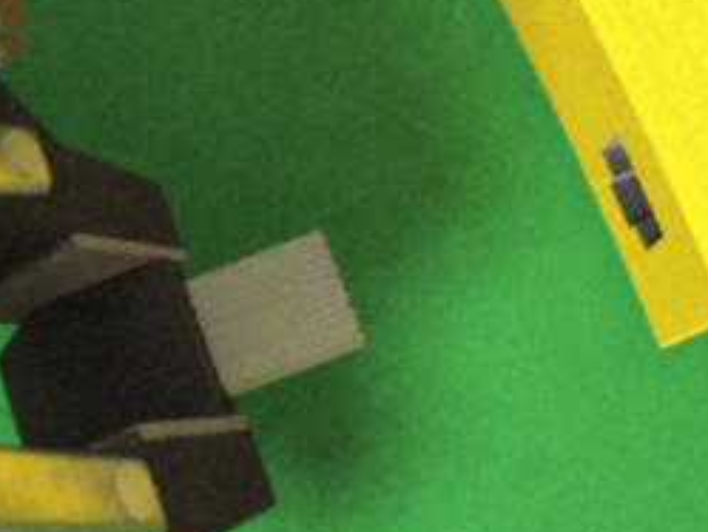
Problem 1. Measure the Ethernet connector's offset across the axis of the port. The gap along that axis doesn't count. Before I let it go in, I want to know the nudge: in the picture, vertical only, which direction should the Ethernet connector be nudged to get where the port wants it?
Down
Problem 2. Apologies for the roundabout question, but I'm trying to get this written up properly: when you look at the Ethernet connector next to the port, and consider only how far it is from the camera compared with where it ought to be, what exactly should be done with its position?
Move it farther from the camera
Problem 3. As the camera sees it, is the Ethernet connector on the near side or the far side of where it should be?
the near side
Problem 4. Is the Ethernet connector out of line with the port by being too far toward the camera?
Yes
